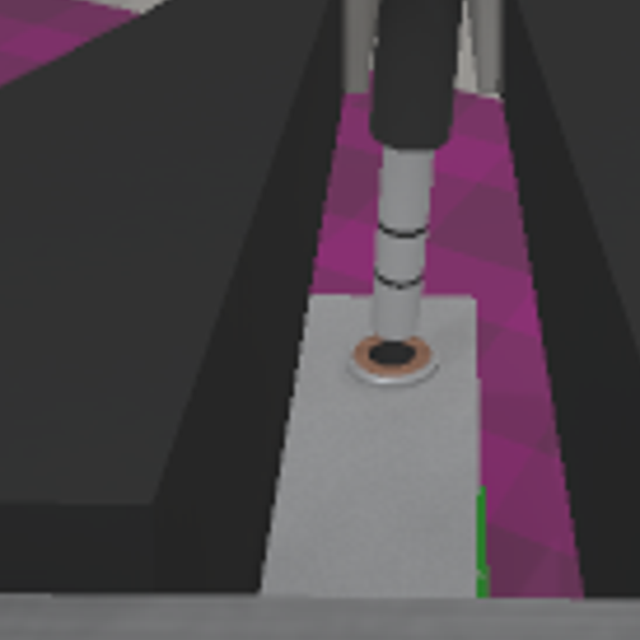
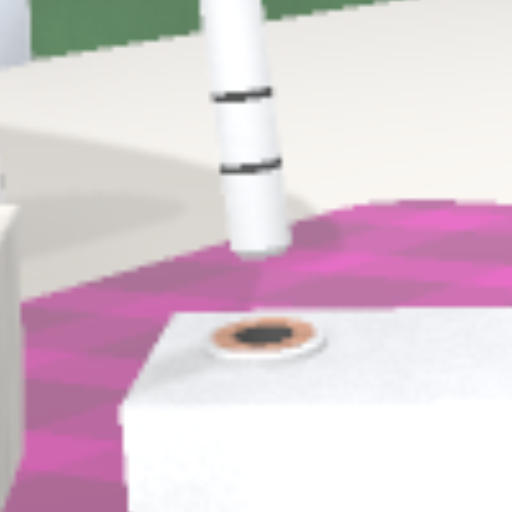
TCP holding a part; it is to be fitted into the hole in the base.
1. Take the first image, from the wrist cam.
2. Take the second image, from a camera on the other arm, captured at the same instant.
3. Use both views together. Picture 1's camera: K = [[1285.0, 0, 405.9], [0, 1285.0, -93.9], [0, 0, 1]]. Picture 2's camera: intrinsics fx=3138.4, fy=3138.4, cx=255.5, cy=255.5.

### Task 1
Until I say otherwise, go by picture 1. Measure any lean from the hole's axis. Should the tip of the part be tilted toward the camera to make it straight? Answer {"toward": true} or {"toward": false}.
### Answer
{"toward": true}
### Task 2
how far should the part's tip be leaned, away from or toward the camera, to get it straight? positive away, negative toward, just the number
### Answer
-7°
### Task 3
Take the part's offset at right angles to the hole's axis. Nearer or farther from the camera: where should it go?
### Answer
farther
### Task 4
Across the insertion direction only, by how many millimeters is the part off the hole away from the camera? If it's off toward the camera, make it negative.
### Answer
-5.8 mm
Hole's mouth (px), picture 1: [392, 353]
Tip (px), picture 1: [394, 330]
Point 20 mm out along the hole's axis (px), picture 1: [391, 219]
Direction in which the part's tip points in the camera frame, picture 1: [-0.07, 0.94, 0.34]
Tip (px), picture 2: [262, 254]
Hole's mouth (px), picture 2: [263, 334]
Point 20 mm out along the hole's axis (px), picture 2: [250, 147]
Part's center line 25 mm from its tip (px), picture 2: [232, 16]
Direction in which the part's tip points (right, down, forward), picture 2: [0.12, 0.98, 0.16]
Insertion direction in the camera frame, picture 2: [0.07, 0.95, 0.29]
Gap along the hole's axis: 6.9 mm
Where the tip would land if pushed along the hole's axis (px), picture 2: [267, 317]
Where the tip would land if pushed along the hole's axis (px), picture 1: [394, 377]
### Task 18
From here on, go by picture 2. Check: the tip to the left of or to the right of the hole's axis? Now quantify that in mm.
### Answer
Right, 0.5 mm
